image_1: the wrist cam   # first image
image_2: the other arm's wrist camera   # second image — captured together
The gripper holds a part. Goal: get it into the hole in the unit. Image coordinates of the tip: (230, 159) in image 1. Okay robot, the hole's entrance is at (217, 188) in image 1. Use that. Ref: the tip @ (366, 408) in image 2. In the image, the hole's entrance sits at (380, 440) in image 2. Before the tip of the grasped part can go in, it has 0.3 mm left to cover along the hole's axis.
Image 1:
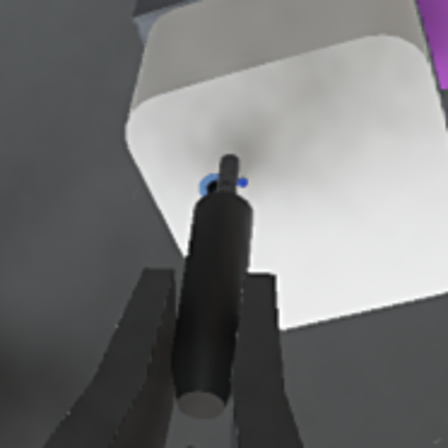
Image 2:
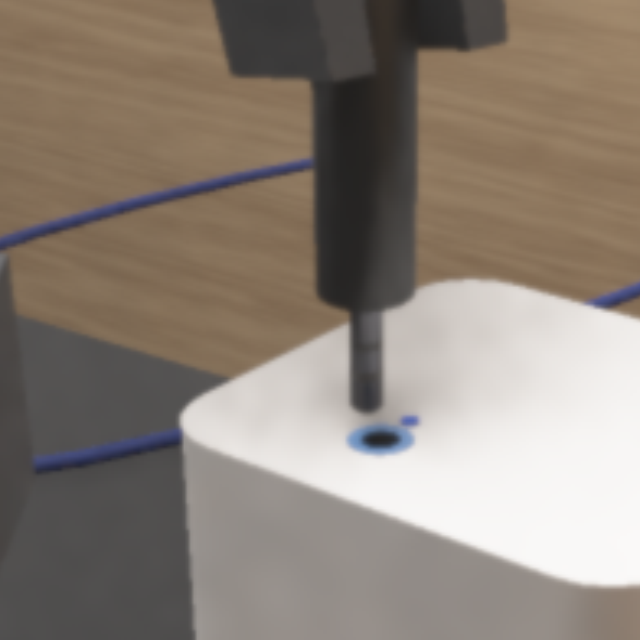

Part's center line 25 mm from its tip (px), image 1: (217, 261)
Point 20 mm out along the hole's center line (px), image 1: (211, 262)
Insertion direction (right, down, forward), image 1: [0.01, -0.71, 0.70]
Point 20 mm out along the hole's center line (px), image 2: (378, 256)
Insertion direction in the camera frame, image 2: [-0.01, 0.90, 0.44]
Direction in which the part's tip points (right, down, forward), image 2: [-0.02, 0.86, 0.51]
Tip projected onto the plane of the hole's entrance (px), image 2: (366, 410)
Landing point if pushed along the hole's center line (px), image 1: (230, 158)

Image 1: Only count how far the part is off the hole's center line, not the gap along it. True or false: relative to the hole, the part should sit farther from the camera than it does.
True

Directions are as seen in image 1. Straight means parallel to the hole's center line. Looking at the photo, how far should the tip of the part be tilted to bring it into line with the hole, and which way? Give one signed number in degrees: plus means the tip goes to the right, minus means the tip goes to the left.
-2°

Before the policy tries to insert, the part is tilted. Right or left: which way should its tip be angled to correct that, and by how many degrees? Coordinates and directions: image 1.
Left, 2 degrees

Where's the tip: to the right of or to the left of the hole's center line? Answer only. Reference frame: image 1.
Right

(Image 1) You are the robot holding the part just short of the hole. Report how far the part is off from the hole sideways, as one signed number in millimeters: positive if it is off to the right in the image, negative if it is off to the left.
+1.8 mm

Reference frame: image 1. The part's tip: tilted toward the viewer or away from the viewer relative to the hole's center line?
Toward

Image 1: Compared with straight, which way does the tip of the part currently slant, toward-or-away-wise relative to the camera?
Toward the camera
